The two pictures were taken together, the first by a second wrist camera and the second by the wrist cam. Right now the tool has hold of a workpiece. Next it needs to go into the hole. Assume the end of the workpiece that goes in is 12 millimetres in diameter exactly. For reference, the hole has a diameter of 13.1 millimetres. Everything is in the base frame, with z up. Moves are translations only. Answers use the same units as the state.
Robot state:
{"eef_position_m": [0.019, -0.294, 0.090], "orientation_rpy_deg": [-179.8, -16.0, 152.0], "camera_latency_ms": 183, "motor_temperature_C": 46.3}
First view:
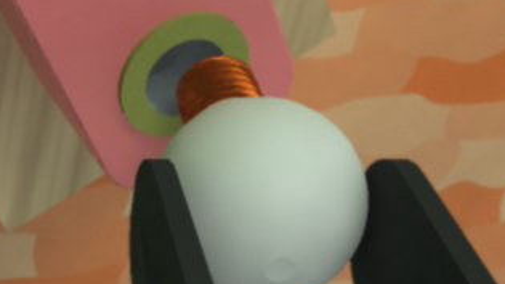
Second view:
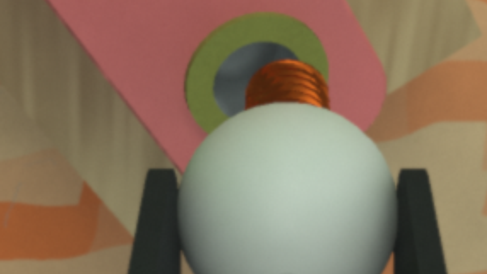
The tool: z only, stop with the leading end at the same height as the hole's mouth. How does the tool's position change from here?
[0.000, 0.000, -0.003]
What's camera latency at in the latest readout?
183 ms
